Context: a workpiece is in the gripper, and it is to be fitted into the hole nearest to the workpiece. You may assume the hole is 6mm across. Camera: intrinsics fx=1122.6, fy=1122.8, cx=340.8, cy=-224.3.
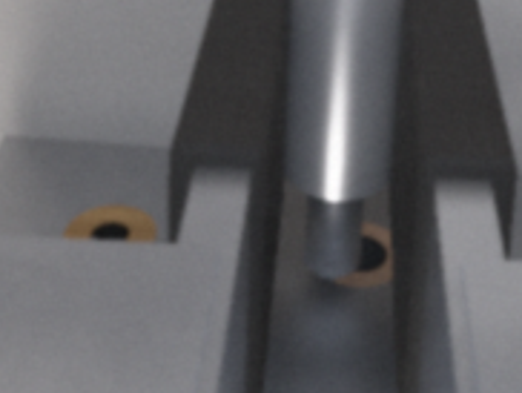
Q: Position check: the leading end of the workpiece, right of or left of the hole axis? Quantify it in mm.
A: Left, 3 mm

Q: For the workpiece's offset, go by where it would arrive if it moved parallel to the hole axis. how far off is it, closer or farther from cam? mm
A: closer, 3 mm

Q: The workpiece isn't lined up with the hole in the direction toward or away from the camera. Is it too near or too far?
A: Too near

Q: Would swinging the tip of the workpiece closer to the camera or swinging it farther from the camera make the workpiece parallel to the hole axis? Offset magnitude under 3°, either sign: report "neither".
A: neither
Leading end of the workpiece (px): [331, 265]
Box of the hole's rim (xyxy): [328, 234, 387, 273]
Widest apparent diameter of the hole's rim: 60 px
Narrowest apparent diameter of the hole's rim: 39 px
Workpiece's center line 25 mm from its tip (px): [345, 32]
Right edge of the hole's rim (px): [388, 255]
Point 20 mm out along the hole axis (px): [368, 74]
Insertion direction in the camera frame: [-0.05, 0.97, 0.25]
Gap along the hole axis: 1 mm
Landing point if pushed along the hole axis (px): [331, 274]
